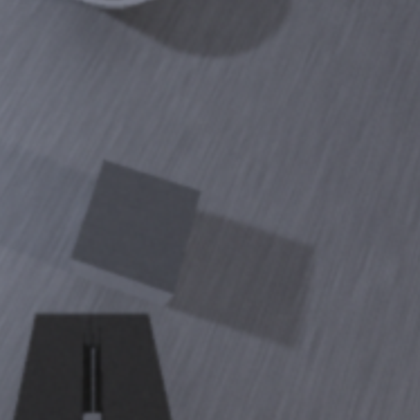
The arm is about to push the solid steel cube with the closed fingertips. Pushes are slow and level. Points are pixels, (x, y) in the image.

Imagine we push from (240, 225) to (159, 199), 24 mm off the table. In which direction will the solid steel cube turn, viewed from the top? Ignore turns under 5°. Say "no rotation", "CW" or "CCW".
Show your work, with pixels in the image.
In the image, it goes mostly left.
The center of mass is at (134, 234).
The push's line passes above the center of mass.
Pushing left, above the center of mass, turns it counterclockwise.
Answer: CCW
